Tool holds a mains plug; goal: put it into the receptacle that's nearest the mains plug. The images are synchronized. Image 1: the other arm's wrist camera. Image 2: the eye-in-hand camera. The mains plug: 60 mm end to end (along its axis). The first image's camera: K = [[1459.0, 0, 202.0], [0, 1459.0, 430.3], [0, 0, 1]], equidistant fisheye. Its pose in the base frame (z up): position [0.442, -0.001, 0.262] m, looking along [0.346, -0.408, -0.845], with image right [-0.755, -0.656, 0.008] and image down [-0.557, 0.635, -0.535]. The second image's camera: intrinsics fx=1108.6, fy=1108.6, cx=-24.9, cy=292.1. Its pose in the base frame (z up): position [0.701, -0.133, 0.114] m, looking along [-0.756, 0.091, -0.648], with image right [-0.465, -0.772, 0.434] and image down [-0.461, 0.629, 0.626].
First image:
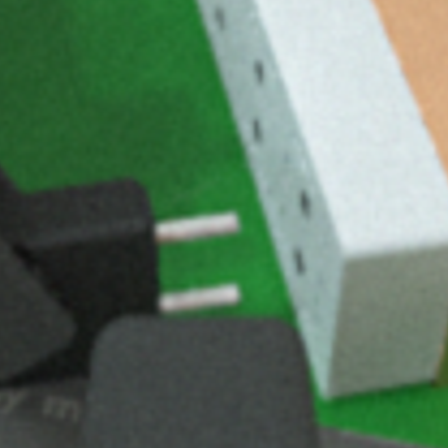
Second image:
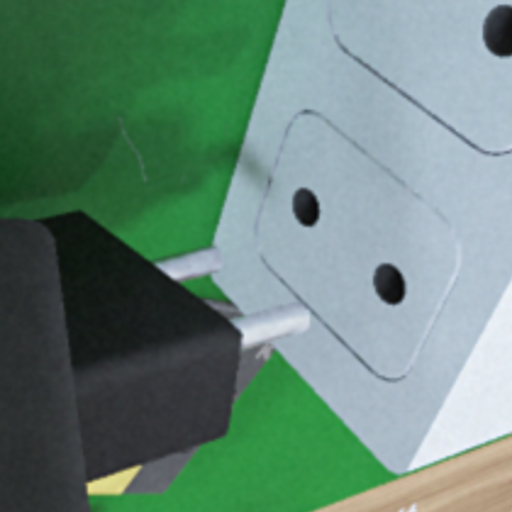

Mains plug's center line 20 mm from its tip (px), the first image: (142, 273)

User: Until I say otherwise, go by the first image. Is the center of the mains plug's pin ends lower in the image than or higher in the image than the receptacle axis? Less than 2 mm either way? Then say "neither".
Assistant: Lower

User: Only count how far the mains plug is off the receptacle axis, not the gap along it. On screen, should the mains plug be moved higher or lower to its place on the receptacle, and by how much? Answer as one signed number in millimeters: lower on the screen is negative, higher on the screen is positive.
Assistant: +3.4 mm
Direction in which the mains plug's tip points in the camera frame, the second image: [0.89, -0.22, 0.40]
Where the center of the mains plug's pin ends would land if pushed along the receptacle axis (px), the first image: (306, 249)
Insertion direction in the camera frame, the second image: [0.90, -0.22, 0.38]
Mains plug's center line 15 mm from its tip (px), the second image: (172, 308)
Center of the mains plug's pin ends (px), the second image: (256, 285)
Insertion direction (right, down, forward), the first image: [0.98, -0.17, 0.12]
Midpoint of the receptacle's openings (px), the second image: (346, 244)
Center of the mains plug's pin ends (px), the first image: (237, 259)
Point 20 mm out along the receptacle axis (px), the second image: (237, 273)

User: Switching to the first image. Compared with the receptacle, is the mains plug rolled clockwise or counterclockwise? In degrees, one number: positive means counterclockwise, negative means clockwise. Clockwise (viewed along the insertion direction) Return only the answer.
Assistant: 12
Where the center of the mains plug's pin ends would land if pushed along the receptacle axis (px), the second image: (335, 263)

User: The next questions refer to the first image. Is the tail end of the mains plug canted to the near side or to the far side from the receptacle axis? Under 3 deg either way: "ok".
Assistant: ok
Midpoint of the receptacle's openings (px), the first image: (301, 233)

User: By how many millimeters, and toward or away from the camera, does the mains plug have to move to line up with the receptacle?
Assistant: 2.2 mm away from the camera.

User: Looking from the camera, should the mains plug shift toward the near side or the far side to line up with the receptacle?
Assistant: Far side
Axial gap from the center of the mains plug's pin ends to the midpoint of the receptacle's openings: 14.9 mm

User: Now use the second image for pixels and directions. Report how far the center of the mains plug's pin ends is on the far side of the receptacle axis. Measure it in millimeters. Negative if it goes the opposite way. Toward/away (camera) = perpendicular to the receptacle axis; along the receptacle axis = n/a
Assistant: 3.3

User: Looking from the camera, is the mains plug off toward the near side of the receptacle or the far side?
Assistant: Far side
